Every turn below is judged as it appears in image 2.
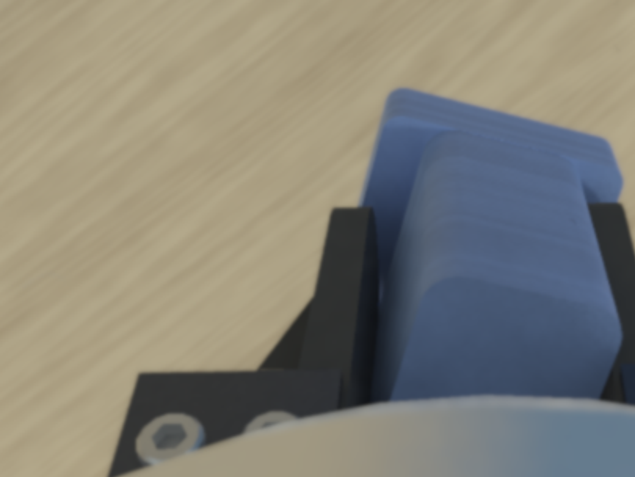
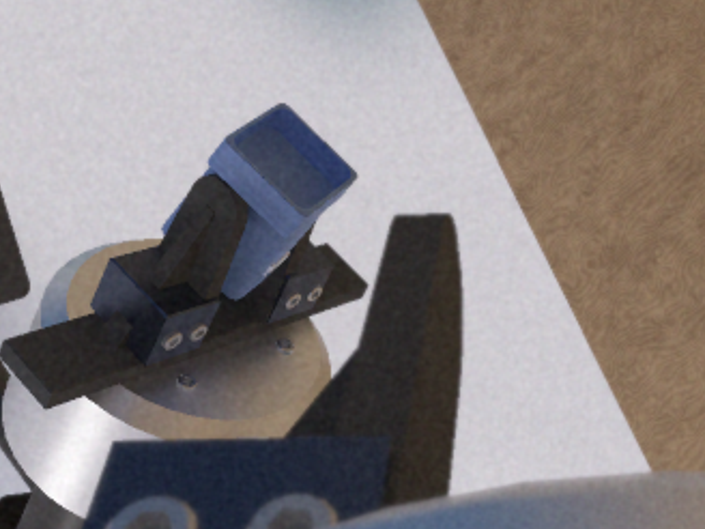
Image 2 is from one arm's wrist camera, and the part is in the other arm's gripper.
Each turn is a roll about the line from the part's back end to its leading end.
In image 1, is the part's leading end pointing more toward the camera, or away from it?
Away

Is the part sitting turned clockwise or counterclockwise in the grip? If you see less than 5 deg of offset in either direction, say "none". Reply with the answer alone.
Counterclockwise

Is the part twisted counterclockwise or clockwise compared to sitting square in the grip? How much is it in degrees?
17 deg counterclockwise
